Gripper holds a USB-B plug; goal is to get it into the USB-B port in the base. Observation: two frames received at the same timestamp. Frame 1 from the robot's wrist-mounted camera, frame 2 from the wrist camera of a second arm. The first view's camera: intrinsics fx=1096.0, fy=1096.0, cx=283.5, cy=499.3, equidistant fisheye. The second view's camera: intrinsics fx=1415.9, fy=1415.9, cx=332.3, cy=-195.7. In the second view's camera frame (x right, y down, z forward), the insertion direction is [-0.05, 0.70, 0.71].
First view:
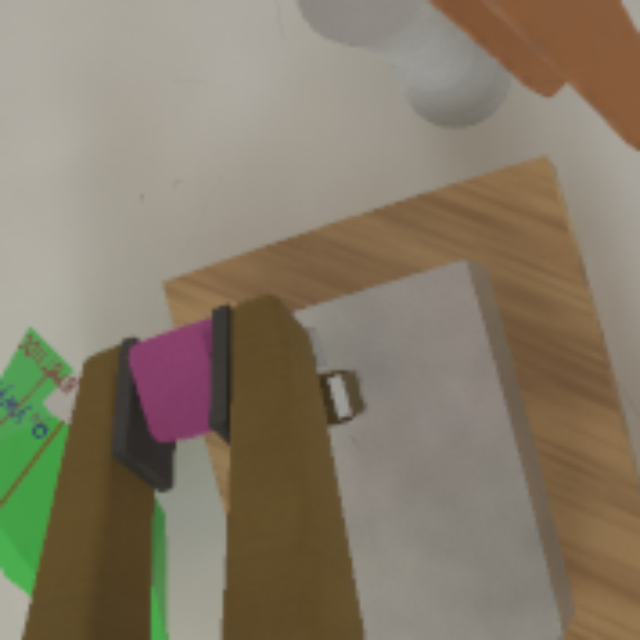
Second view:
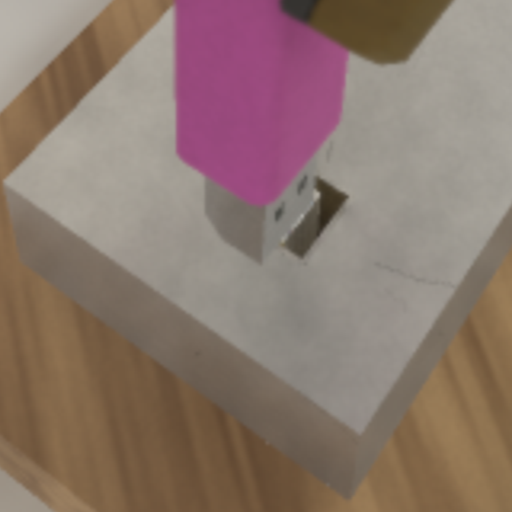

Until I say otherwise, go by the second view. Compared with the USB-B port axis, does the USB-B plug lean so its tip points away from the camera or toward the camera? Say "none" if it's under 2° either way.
toward
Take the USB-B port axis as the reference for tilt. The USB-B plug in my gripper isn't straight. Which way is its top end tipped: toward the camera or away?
Away from the camera.
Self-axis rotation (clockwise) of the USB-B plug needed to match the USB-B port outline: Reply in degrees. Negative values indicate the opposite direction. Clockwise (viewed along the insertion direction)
0
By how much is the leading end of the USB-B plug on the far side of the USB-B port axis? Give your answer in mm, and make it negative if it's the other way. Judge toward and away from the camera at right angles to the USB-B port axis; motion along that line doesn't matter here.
-6
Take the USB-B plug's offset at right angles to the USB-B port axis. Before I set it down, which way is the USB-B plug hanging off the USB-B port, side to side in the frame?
Left
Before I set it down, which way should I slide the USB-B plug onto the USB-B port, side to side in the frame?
Right
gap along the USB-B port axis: 10 mm
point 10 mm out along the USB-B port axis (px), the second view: (297, 153)
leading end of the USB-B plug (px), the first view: (299, 352)
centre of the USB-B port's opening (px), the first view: (338, 396)
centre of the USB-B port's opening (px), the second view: (294, 207)
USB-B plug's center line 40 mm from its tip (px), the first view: (190, 381)
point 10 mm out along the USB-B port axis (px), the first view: (316, 400)
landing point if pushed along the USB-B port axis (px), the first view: (322, 351)
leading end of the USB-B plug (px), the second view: (254, 213)
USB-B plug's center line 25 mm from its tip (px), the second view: (265, 37)
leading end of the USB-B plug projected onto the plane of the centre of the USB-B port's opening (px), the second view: (253, 266)
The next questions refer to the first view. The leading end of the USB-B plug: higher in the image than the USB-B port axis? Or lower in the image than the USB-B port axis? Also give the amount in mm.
higher, 7 mm
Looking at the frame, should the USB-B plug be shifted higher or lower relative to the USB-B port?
Lower
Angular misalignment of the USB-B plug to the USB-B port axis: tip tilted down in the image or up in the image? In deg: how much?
up, 4°
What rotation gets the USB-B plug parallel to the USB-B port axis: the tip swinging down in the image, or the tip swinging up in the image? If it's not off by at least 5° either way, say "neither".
neither
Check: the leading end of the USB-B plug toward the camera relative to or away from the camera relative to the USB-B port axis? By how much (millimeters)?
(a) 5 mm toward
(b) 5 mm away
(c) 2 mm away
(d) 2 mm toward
c
